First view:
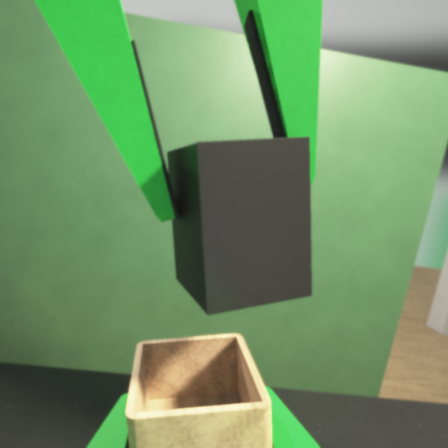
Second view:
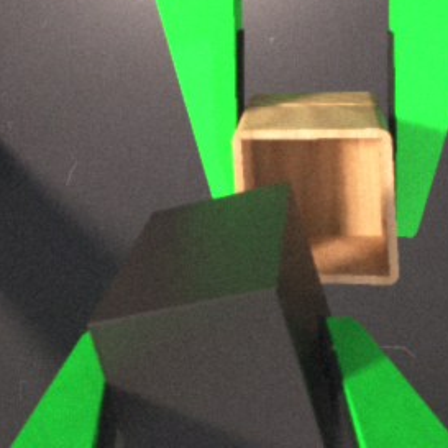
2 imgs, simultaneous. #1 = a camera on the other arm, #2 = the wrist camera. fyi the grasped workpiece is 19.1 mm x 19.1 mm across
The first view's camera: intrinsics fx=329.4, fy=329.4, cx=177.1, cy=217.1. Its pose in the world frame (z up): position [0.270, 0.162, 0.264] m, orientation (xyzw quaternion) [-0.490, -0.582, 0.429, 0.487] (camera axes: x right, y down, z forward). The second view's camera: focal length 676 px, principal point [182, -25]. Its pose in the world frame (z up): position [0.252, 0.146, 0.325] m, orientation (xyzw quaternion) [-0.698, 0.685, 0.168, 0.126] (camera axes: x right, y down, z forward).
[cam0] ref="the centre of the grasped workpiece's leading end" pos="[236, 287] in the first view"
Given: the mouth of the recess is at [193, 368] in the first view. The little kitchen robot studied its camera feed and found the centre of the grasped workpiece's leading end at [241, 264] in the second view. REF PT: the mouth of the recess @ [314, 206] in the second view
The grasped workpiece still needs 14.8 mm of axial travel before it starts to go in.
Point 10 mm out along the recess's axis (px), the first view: [190, 319]
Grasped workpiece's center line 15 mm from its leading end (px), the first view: [233, 209]
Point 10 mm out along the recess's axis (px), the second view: [313, 235]
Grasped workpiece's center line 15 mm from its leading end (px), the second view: [225, 330]
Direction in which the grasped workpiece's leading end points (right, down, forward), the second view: [0.20, -0.07, 0.98]
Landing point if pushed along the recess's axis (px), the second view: [252, 218]
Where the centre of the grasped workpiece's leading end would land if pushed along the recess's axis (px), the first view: [240, 358]
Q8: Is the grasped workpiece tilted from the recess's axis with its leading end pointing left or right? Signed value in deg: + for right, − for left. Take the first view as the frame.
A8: 0
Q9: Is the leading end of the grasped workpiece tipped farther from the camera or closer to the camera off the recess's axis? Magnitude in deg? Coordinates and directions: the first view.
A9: 1 degree closer
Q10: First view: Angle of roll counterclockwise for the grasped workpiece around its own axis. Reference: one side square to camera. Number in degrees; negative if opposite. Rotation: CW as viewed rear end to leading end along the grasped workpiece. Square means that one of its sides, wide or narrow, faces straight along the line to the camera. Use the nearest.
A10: 24
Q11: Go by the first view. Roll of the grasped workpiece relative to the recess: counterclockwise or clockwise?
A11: Counterclockwise
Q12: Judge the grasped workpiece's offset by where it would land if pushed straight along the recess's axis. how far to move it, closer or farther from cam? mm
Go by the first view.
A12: closer, 3.1 mm
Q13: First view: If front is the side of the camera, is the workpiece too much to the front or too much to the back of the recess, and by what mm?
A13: Too much to the back, 3.1 mm.
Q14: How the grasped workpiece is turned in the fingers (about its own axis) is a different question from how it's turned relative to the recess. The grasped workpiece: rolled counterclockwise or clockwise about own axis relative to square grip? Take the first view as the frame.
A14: Counterclockwise
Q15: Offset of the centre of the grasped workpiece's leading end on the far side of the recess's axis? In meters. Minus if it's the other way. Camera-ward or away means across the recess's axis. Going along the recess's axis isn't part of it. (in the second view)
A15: 0.0038
